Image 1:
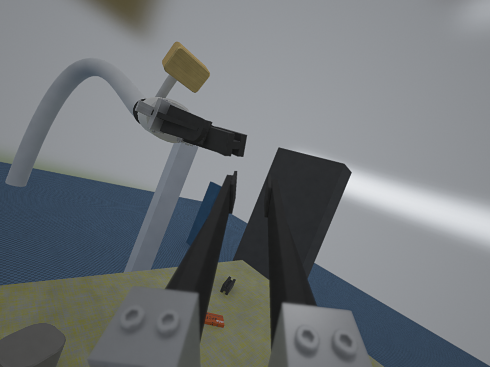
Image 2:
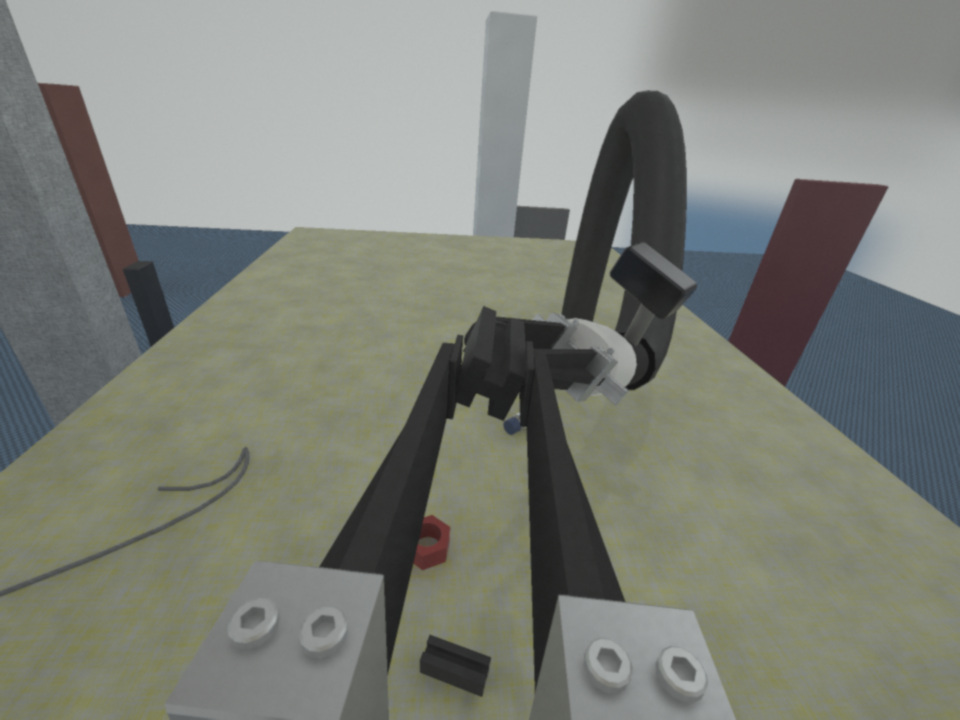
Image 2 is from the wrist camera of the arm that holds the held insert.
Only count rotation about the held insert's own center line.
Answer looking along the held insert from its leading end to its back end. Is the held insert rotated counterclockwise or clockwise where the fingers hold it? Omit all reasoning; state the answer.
counterclockwise
